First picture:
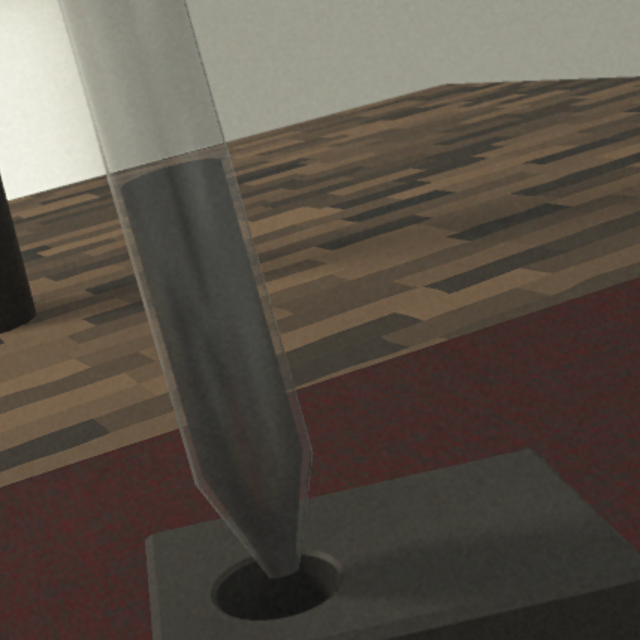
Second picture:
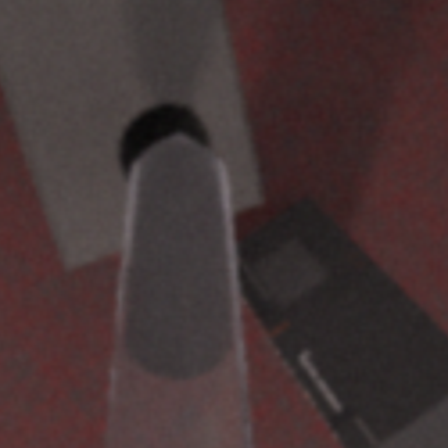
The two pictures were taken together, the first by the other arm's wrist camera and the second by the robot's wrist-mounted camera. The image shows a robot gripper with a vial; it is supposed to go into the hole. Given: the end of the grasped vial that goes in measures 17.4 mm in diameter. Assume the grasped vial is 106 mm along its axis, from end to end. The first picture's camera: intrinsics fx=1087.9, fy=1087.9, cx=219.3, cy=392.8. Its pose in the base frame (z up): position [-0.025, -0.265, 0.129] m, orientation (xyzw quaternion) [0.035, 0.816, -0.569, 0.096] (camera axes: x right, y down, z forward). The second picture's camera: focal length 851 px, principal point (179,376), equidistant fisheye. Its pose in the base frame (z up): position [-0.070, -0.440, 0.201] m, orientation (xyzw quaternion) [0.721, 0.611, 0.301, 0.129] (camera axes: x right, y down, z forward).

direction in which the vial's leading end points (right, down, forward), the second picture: [0.00, -0.67, 0.74]
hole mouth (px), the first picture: (276,582)
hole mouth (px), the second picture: (166,149)
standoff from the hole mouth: 2.5 mm

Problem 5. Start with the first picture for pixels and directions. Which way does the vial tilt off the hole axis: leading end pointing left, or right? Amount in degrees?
right, 4°
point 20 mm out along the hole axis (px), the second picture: (196,186)
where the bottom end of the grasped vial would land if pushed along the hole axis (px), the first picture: (287,588)
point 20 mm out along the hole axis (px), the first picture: (251,458)
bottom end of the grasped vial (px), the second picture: (178,144)

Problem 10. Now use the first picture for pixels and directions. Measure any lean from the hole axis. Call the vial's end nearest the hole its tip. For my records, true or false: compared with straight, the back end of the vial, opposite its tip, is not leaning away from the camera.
False

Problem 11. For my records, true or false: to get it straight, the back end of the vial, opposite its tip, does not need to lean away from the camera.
True
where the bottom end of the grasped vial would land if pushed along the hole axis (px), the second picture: (175,140)
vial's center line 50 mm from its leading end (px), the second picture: (178,301)

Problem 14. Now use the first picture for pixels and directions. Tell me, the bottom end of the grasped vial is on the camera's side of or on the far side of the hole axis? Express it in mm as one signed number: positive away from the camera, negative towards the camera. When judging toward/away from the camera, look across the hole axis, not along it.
-2.1

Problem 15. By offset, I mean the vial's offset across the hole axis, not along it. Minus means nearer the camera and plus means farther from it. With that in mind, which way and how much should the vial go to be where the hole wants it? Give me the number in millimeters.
+2.1 mm
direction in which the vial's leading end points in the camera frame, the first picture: [0.27, 0.96, 0.04]
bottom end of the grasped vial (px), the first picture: (284,572)

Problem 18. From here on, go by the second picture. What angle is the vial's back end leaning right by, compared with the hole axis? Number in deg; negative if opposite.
-16

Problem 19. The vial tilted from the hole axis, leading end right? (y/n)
yes
